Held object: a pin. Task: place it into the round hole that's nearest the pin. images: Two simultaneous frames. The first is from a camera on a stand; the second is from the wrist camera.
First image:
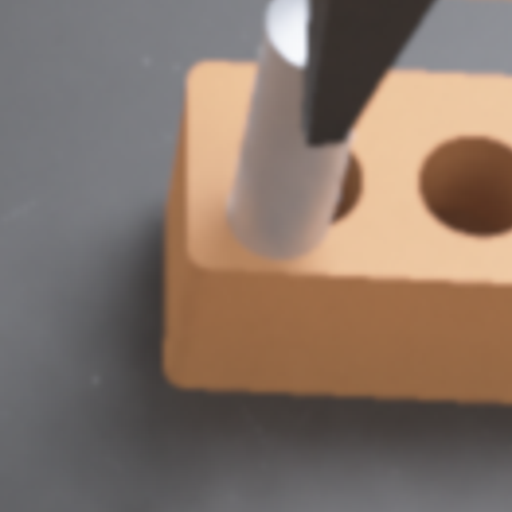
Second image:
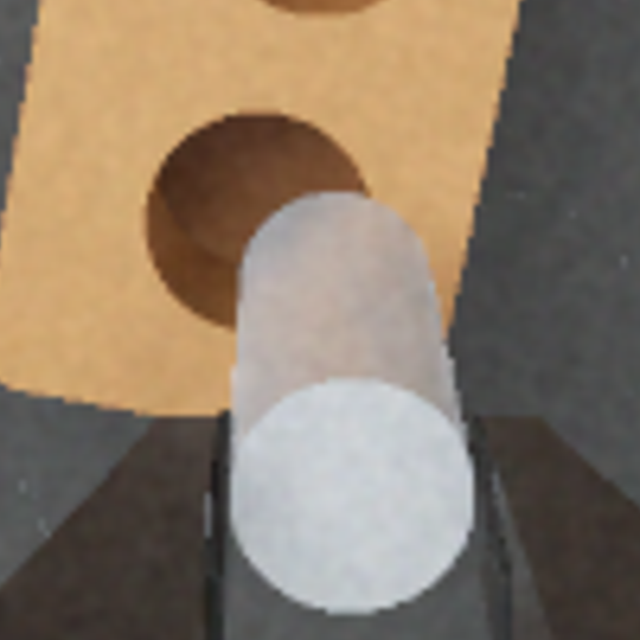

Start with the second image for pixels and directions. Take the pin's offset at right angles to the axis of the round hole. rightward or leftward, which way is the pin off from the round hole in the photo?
rightward
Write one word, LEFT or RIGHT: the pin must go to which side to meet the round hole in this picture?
LEFT
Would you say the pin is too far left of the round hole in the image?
No
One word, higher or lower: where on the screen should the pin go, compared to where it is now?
higher
